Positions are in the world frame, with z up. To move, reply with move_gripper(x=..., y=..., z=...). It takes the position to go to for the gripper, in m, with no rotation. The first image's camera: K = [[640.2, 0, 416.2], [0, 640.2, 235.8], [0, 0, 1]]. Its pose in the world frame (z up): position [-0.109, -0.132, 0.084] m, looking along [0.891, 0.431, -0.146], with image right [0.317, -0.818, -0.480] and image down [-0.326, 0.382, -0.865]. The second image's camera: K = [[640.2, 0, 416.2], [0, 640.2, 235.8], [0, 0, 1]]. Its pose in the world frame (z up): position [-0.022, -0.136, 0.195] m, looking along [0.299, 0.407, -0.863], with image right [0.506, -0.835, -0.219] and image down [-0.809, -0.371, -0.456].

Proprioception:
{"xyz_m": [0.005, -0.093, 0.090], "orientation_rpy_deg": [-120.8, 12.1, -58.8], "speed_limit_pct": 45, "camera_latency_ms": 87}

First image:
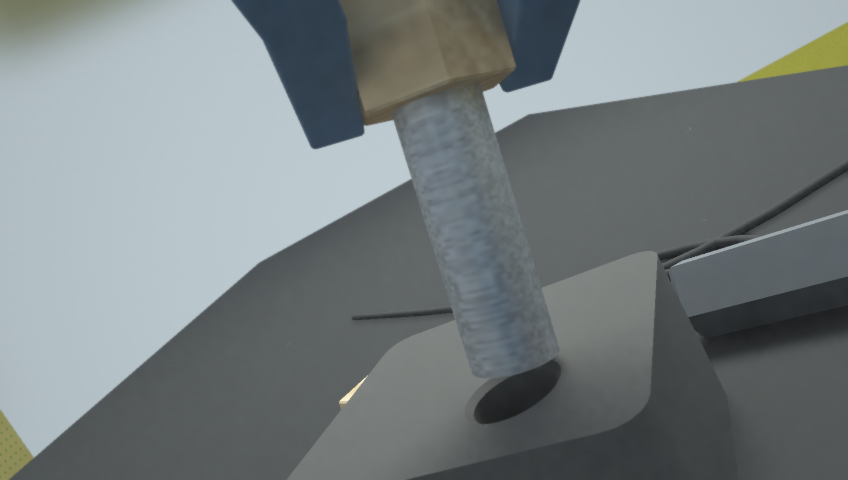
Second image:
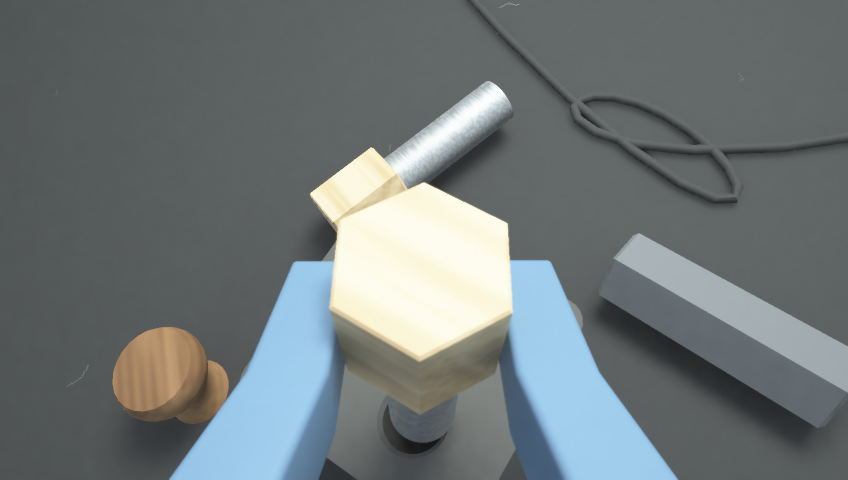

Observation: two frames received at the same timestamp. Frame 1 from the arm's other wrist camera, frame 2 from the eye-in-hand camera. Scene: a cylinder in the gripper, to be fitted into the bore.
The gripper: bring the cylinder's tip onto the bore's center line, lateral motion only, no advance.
move_gripper(x=0.002, y=-0.091, z=0.090)
